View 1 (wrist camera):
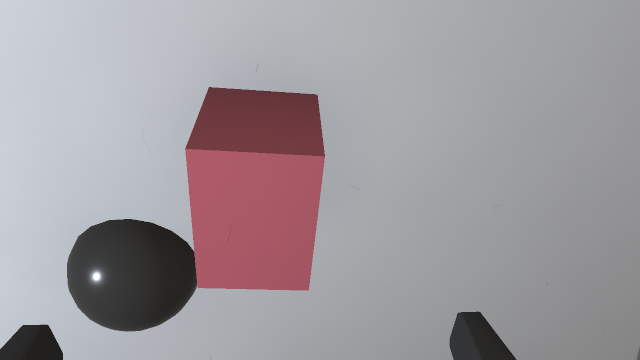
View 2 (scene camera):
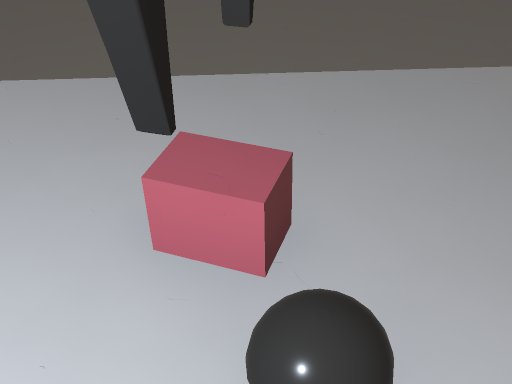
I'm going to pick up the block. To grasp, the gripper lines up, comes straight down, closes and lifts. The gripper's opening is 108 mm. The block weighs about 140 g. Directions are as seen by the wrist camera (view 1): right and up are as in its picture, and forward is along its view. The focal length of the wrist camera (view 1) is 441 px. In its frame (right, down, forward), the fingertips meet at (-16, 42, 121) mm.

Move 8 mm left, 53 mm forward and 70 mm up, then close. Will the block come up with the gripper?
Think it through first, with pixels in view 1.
Open fingertips: (117, 109) and (393, 108)
Their height above the table: 19 mm
Way in: clear.
The fingers overlap it by 32 mm from their tips.
Width at the pads: 46 mm
Once gripped, the pads press on it head-on.
Weight: about 140 g
Center of mass: (258, 189), 32 mm horizontally from the middle of where it's gripped
The pads can hold that.
Answer: Yes
